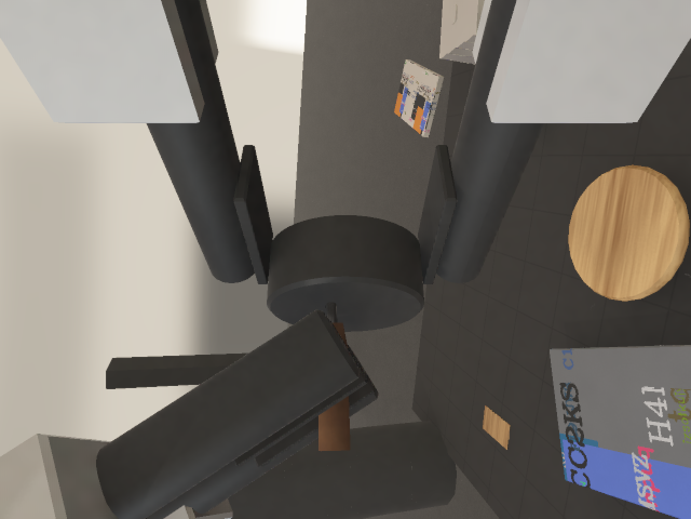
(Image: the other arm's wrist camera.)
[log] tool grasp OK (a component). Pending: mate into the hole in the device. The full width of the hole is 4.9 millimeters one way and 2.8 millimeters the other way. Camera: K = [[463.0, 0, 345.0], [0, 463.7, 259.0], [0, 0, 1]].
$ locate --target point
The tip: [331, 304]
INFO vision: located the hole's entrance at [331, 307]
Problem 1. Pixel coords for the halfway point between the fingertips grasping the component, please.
[353, 356]
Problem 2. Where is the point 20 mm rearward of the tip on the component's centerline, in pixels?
[333, 391]
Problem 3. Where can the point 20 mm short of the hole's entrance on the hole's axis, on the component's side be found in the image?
[330, 391]
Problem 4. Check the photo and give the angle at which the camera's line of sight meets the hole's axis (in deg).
71
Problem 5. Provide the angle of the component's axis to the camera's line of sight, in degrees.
74
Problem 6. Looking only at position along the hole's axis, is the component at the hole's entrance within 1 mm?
yes
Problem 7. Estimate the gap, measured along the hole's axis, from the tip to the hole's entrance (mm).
0
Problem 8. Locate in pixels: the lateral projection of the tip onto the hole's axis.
[331, 308]
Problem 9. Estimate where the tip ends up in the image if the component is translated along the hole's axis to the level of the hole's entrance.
[331, 303]
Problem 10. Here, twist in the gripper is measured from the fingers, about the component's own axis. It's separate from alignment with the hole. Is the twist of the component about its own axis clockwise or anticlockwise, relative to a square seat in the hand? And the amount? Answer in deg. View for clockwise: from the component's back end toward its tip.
9° clockwise
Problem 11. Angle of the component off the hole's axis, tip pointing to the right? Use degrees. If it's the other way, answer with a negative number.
-2
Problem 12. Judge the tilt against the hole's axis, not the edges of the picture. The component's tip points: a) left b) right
a
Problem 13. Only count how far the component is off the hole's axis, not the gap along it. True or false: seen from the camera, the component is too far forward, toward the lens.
True
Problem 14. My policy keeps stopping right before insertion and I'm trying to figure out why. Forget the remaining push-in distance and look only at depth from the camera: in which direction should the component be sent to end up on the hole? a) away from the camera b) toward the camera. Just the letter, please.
a
